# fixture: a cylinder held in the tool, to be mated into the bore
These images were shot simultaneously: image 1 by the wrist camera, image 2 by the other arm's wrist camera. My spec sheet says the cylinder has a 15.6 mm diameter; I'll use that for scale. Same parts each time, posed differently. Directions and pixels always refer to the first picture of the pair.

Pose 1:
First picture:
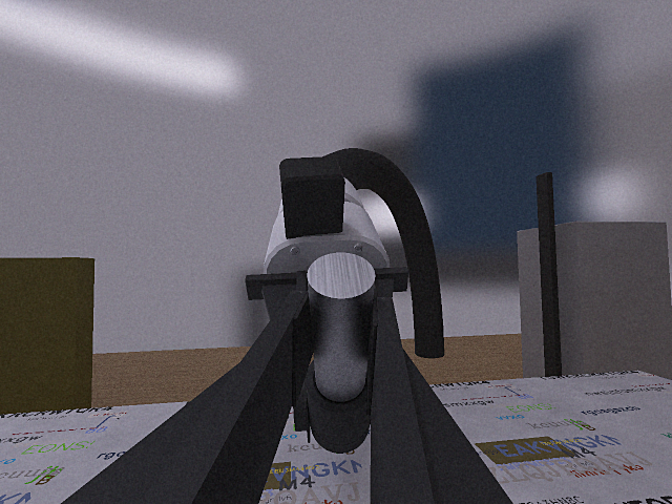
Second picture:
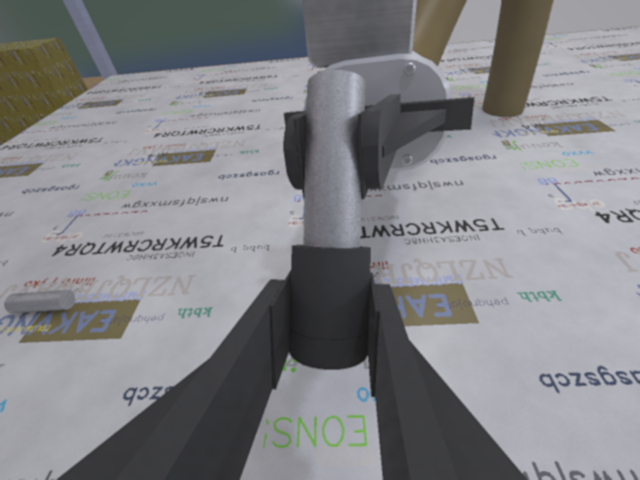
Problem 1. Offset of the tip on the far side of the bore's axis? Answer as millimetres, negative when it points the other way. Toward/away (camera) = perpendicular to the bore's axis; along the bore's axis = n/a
0
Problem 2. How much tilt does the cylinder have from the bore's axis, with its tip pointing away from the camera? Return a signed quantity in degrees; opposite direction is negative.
0
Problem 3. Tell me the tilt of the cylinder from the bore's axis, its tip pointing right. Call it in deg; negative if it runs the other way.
0
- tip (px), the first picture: (340, 377)
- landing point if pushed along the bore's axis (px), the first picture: (340, 377)
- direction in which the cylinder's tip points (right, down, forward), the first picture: [0.00, 0.78, 0.62]
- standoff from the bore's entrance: 0 mm

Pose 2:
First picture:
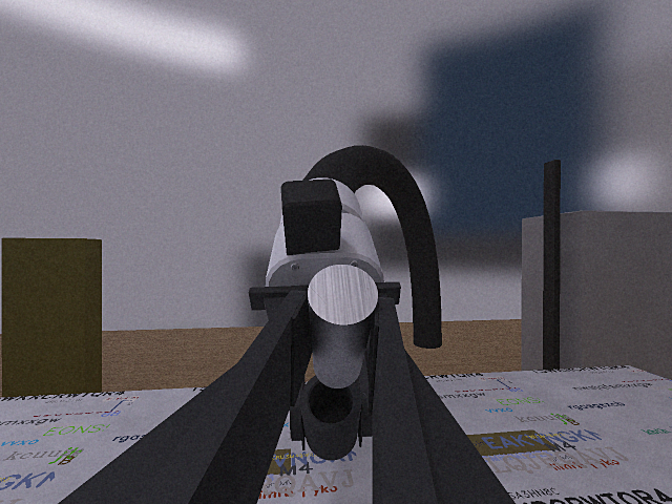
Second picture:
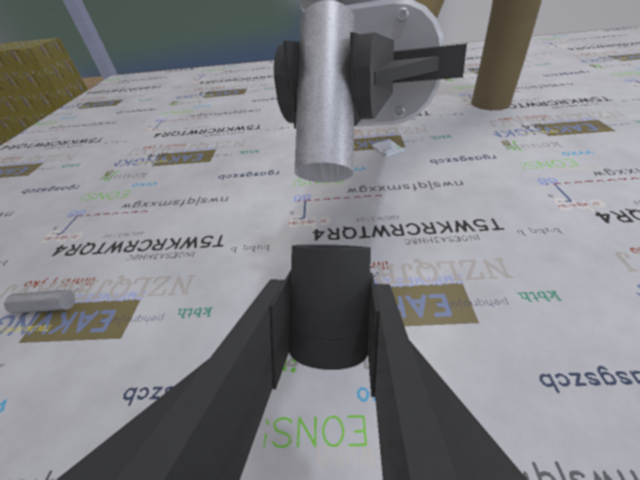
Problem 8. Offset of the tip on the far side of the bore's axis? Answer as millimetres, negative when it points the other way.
+3
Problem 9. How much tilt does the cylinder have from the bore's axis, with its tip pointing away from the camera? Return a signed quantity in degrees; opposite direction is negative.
+9
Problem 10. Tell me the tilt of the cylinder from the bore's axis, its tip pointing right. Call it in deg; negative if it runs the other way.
-1
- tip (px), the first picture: (337, 363)
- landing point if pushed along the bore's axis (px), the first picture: (337, 391)
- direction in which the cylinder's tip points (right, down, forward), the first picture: [-0.02, 0.62, 0.78]
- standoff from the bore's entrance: 19 mm

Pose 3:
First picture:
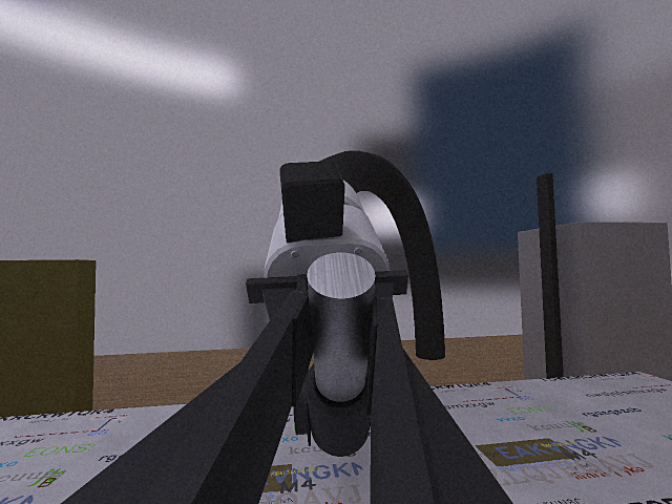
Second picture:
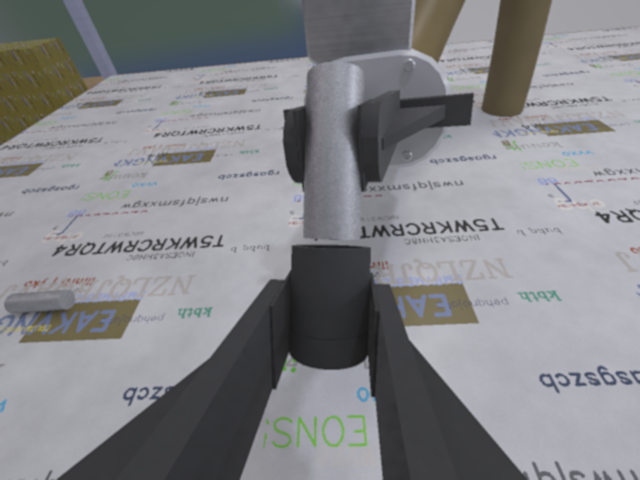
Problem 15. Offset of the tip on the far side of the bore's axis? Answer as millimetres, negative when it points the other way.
0
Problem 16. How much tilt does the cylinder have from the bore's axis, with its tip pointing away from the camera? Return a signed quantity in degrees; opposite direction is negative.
0
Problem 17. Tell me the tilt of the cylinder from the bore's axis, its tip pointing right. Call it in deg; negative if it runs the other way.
0
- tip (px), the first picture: (340, 377)
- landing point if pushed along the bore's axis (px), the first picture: (340, 381)
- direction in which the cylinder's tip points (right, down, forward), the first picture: [0.00, 0.78, 0.62]
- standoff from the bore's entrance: 2 mm

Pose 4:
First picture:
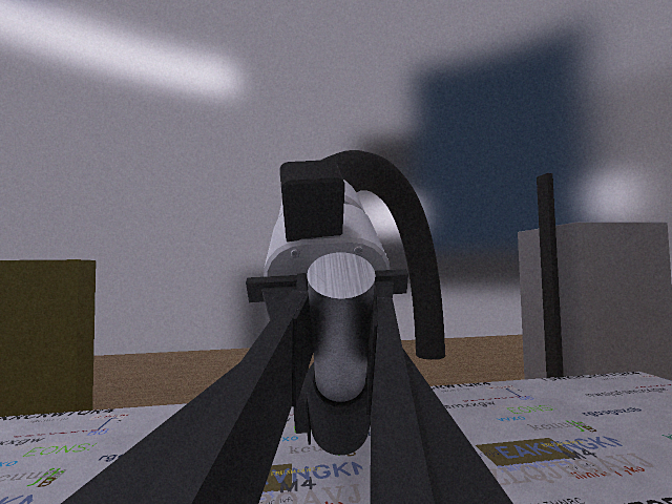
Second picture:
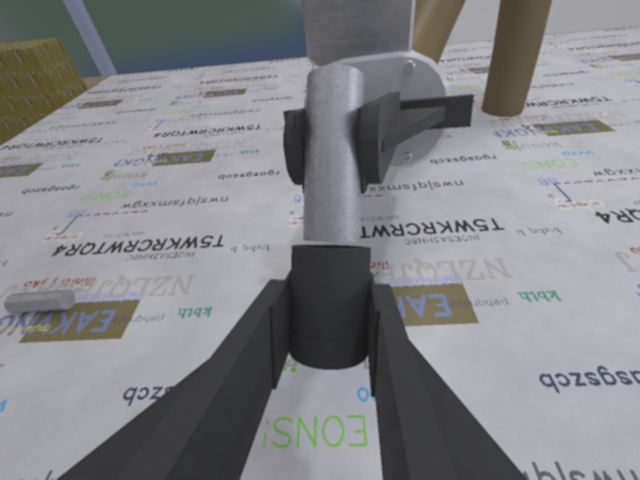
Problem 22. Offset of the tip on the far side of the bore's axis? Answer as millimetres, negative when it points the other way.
0
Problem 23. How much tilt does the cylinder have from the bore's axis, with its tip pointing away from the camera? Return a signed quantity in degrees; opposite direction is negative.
0
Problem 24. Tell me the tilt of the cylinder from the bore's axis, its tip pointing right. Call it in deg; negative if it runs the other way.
0
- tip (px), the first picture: (340, 377)
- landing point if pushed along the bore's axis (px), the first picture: (340, 380)
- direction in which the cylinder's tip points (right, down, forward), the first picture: [0.00, 0.78, 0.62]
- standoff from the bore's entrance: 2 mm

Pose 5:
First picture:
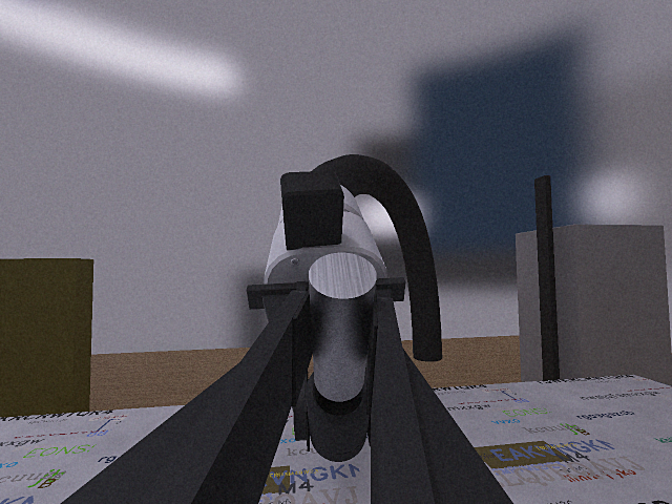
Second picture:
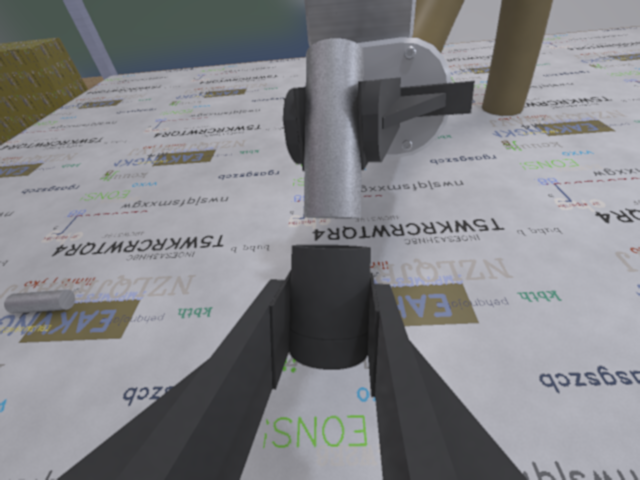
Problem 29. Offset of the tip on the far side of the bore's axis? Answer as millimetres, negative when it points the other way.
0
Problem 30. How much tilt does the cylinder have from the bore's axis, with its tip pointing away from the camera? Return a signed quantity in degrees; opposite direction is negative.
0
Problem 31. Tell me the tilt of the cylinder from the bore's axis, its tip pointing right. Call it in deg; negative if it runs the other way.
0
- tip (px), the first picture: (339, 377)
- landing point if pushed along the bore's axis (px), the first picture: (338, 390)
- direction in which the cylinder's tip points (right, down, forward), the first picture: [-0.01, 0.78, 0.62]
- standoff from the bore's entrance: 8 mm

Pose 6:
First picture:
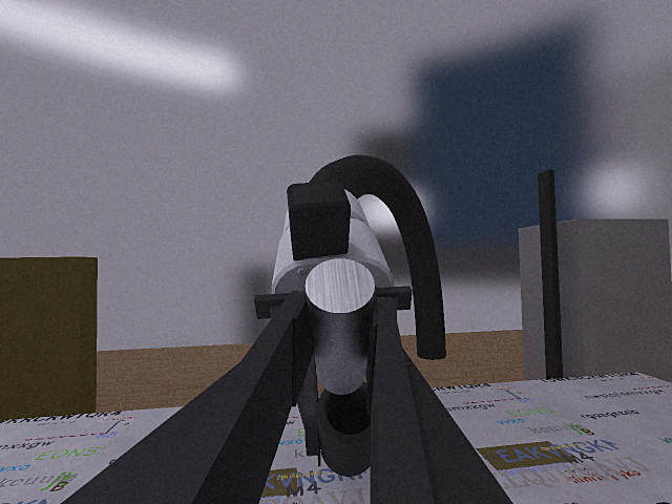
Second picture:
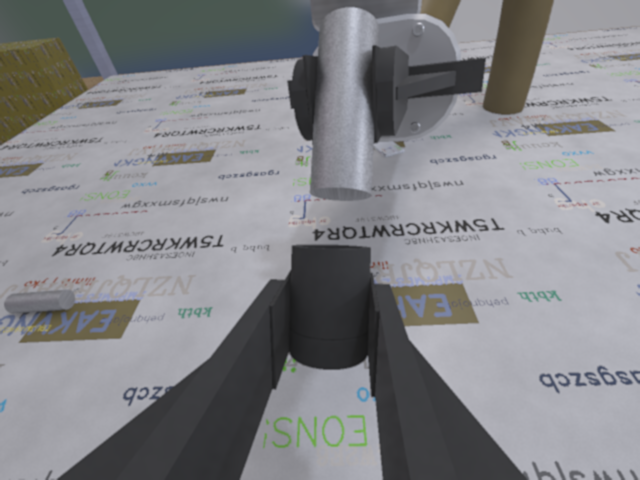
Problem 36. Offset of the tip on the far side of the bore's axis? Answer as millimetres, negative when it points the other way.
+6
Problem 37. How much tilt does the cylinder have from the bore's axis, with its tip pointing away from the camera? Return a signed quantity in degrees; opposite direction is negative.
+6
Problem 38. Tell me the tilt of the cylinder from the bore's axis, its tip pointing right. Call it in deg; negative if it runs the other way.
0
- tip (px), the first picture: (341, 369)
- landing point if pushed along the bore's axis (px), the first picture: (341, 391)
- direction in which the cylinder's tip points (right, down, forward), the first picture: [0.02, 0.70, 0.72]
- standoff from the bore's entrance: 14 mm
